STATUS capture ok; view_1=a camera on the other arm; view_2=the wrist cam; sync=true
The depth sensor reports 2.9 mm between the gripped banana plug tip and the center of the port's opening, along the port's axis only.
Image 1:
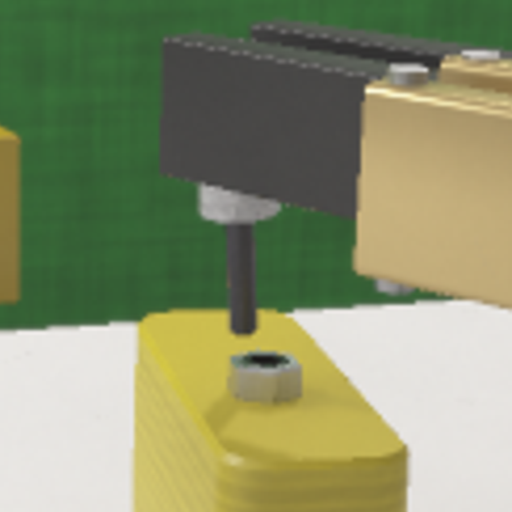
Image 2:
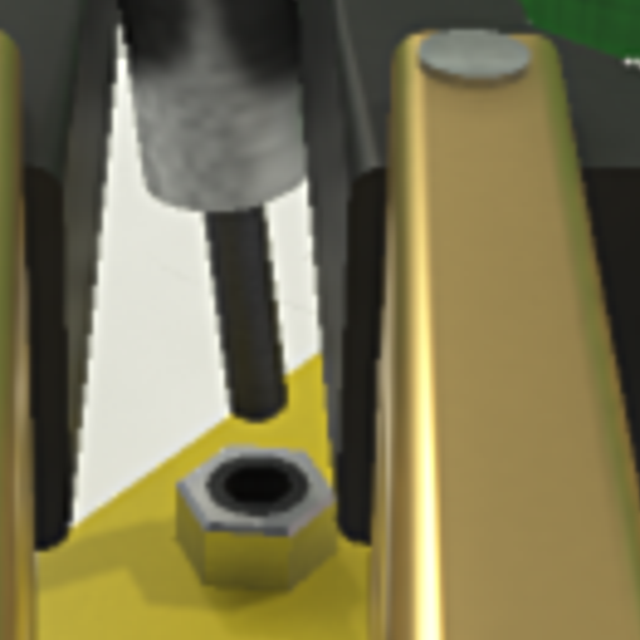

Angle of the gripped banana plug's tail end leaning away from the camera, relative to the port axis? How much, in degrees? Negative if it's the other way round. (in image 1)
-6
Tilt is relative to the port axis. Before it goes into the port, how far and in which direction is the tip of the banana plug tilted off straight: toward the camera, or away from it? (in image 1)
6° away from the camera
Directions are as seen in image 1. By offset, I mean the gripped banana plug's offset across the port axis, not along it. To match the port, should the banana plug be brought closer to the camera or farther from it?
Closer
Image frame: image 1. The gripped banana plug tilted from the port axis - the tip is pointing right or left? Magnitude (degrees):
4° right
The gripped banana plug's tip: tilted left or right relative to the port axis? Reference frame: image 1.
Right
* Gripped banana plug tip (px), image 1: (243, 333)
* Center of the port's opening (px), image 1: (265, 360)
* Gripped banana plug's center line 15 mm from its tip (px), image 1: (240, 230)
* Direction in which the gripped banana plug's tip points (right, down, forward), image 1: [0.04, 0.92, 0.40]
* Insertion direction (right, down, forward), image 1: [-0.03, 0.95, 0.31]
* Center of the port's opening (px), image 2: (257, 485)
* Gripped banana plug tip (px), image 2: (259, 411)
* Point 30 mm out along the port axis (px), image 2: (266, 62)
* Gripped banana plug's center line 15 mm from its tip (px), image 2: (234, 211)
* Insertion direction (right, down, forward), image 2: [-0.06, 0.90, 0.42]
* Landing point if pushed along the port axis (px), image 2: (259, 448)
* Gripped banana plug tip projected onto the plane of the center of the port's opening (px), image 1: (242, 353)
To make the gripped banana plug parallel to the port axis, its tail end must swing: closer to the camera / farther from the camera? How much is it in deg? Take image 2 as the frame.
0°
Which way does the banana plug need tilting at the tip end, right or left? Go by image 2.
Left
